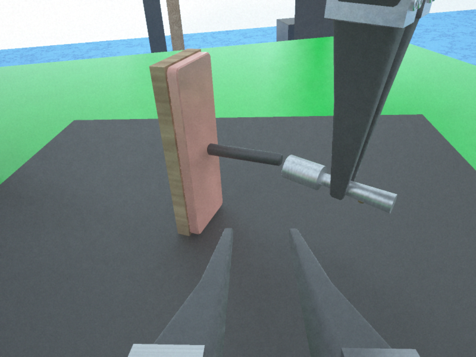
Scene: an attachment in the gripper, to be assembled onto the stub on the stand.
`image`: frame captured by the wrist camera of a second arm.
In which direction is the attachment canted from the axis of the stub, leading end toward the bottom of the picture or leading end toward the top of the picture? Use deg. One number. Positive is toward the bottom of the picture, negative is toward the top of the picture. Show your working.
Leading end at [287, 166]
50 mm back along its center line: [366, 194]
If it were straight, that would be at [371, 179]
The difference has a component of 15.1 px toward the bottom of the picture
At about 1.75 px/mm, that's 15.1 / 1.75 = 8.6 mm
Its rear end leans asin(8.6 / 50) = 10° that way, so its leading end points toward the top of the picture
So: -10
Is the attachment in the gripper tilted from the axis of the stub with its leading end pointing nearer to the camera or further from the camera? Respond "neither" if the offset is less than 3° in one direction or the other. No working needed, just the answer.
Further
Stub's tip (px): [281, 159]
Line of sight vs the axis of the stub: 76°
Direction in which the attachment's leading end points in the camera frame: [-0.82, -0.33, 0.47]
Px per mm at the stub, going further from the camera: 0.4
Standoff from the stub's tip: 2.9 mm
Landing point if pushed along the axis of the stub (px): [283, 165]
